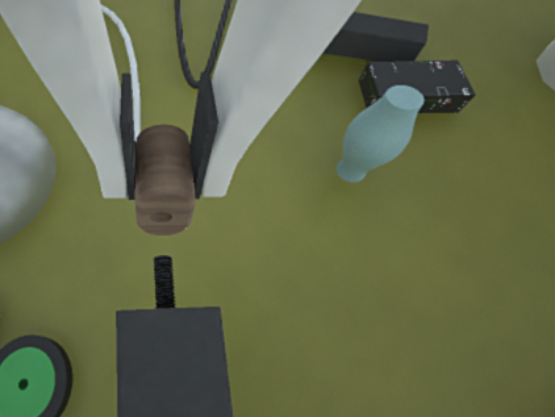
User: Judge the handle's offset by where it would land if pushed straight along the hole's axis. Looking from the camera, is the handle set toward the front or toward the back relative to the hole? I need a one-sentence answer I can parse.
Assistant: It is set toward the back.
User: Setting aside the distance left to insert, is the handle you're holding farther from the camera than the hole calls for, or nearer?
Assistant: Farther
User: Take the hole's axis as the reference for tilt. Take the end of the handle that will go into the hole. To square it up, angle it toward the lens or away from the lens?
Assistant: Away from the lens
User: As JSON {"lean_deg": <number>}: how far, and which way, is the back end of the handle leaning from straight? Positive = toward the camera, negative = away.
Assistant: {"lean_deg": -3}
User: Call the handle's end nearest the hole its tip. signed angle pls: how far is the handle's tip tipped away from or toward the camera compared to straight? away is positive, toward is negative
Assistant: -3°
